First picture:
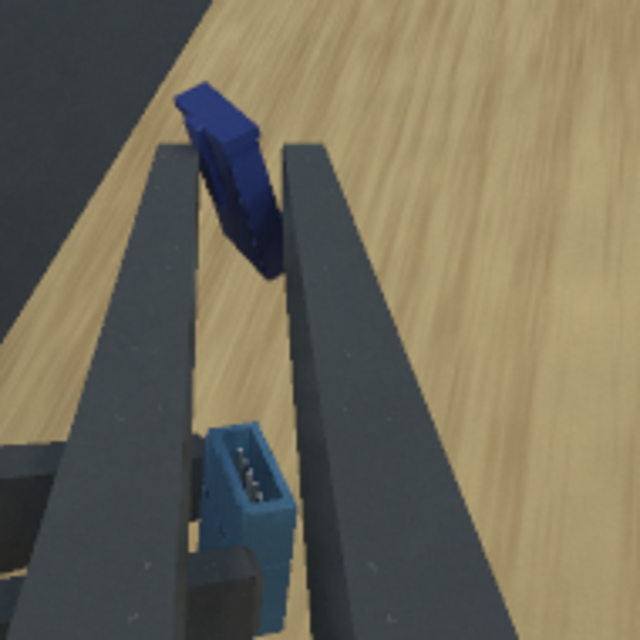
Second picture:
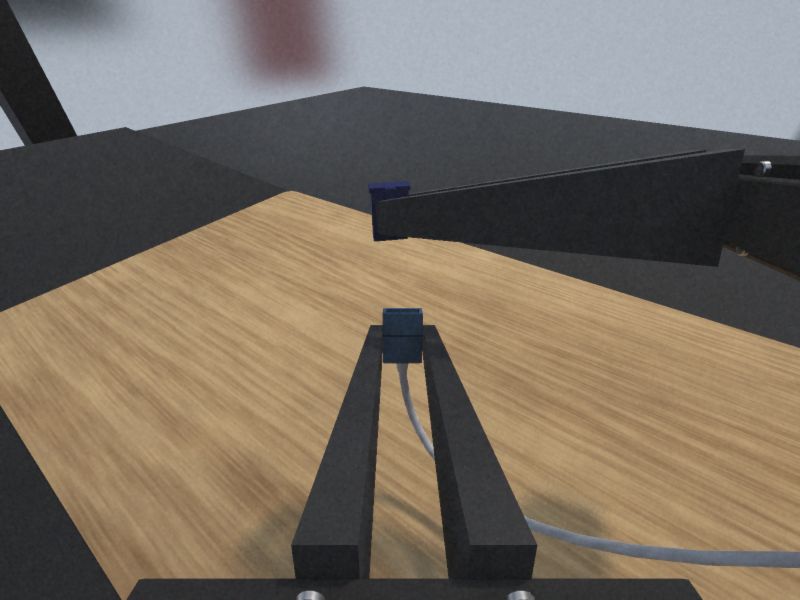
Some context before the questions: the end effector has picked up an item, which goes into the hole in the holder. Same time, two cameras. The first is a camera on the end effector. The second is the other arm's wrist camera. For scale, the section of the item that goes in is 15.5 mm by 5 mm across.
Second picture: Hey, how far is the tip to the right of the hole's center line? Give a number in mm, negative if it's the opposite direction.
-5.7
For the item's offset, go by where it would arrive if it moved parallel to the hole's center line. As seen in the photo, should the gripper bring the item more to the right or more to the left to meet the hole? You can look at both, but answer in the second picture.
It should bring it more to the right.
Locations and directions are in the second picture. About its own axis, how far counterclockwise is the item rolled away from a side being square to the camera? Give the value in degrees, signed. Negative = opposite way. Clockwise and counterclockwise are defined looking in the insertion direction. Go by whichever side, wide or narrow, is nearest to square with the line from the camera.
7
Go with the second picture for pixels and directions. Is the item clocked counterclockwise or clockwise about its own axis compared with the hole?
Counterclockwise
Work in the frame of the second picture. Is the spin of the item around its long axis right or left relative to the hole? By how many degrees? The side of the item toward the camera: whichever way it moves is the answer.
Right, 8 deg
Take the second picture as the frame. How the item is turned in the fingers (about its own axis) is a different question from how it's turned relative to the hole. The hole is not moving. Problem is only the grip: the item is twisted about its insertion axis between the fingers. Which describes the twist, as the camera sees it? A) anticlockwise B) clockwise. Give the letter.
A
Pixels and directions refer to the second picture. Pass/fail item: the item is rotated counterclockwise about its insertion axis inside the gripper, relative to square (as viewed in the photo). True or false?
True
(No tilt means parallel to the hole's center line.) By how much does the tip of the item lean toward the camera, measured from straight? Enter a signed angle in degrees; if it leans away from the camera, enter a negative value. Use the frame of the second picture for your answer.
-20°
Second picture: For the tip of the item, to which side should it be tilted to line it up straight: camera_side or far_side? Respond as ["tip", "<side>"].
["tip", "camera_side"]
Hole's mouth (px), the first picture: x=250, y=464
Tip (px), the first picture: x=259, y=250
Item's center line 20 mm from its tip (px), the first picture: x=222, y=139
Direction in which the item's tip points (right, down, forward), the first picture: [0.27, 0.85, 0.45]
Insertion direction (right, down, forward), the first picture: [-0.07, 0.92, 0.39]
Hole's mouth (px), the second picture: x=402, y=310
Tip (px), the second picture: x=390, y=237
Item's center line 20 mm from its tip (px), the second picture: x=389, y=195
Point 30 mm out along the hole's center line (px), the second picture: x=402, y=248
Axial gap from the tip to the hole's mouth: 34.9 mm
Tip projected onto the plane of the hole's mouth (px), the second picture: x=390, y=310
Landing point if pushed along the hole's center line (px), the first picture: x=241, y=439
